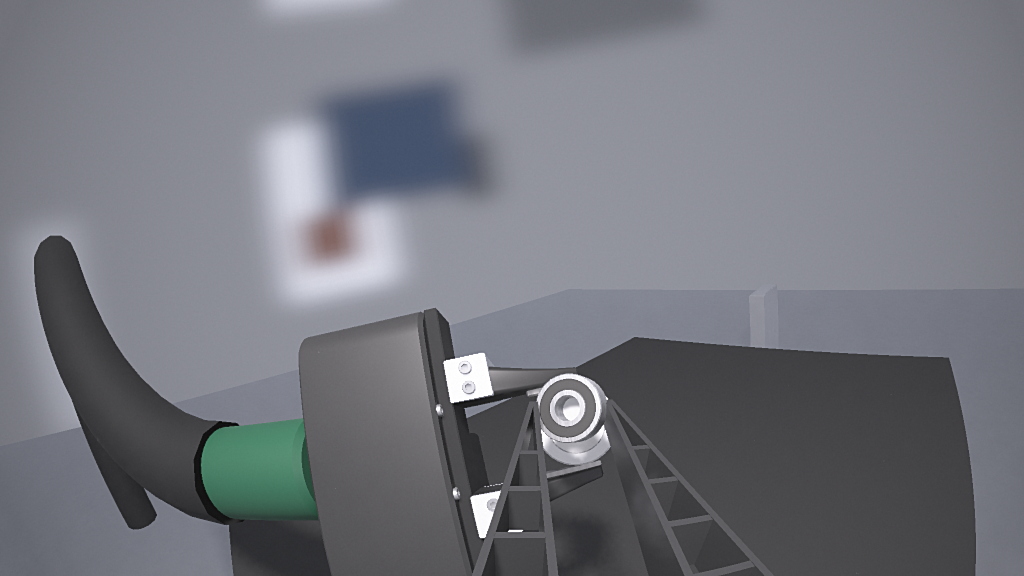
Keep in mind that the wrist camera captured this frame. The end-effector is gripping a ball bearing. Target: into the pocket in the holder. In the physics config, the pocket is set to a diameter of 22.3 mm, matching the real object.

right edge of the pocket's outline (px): (605, 423)
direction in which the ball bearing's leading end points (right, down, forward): [0.45, 0.33, 0.83]
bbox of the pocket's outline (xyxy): [547, 396, 605, 453]
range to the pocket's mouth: 15.8 cm
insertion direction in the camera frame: [0.15, 0.35, 0.92]
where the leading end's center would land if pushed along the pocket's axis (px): (575, 411)
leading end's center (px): (575, 409)
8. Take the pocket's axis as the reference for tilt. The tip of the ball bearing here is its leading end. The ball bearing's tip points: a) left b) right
b
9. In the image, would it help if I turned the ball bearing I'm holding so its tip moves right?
No
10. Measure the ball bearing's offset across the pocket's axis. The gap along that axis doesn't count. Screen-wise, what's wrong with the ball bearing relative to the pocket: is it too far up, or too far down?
It's too far up on the screen.
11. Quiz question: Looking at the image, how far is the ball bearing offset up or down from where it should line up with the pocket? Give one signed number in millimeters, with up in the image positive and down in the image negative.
+5.2 mm
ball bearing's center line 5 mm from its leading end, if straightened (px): (574, 408)
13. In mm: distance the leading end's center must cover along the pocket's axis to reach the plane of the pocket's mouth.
Unclear from nearly end-on: probably 21 to 37 mm. A side view would help.
